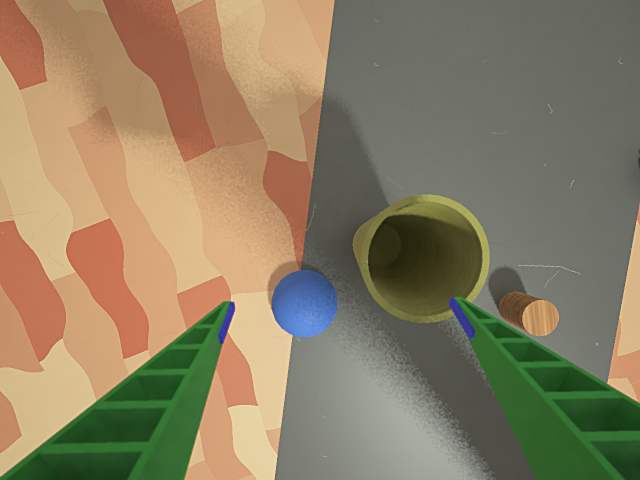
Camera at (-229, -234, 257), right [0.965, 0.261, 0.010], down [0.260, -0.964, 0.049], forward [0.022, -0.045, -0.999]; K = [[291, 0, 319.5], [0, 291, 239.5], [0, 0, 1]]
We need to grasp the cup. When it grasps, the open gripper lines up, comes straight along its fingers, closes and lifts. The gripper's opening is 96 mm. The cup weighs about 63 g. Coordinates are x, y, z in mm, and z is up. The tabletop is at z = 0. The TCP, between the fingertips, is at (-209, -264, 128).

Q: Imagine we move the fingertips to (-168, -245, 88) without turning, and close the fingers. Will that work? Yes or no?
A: Yes

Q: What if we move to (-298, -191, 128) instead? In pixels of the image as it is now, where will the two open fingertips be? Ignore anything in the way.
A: (76, 87) and (300, 85)

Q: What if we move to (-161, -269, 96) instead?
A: (331, 319) and (502, 316)
